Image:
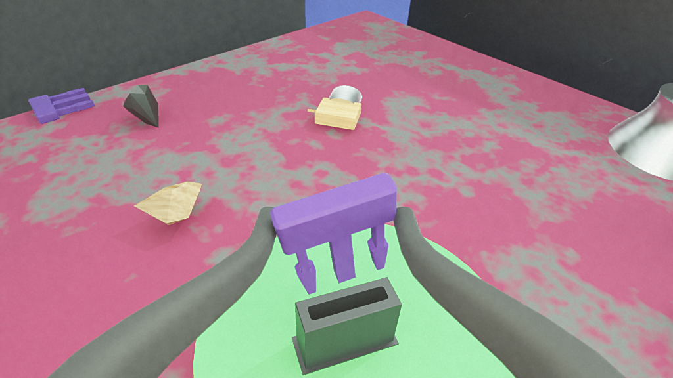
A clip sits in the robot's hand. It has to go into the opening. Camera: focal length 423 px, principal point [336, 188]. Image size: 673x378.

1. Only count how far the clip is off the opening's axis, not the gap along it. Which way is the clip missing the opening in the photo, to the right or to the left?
It's missing it to the left.
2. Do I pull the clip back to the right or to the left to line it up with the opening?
right
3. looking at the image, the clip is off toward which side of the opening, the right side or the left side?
the left side
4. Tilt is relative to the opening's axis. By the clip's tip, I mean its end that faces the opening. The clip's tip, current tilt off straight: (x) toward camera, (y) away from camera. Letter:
y
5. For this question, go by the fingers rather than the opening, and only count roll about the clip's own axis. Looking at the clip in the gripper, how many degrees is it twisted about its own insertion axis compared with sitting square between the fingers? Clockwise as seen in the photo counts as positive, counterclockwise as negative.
-19°
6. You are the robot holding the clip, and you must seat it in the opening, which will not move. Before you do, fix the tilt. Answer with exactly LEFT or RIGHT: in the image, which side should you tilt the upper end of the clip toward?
RIGHT
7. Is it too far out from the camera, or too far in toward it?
Too far in toward the camera, 5.7 mm.
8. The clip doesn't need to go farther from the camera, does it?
Yes, it does.
